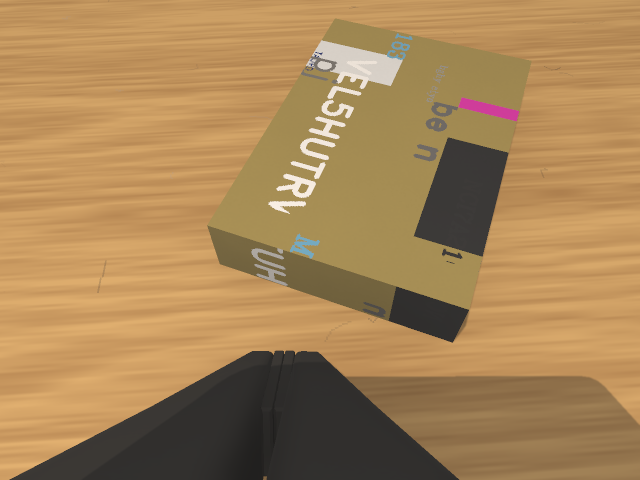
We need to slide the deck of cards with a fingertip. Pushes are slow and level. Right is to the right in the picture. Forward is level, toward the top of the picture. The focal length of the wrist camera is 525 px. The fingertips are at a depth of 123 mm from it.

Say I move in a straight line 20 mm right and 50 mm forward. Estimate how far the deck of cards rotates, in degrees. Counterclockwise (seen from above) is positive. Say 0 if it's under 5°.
0

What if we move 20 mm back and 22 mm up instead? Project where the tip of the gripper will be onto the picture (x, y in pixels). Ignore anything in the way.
(272, 447)

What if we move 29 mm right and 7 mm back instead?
(411, 406)

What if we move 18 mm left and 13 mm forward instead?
(216, 327)

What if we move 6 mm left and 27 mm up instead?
(243, 330)

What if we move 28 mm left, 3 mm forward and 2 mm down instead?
(169, 371)
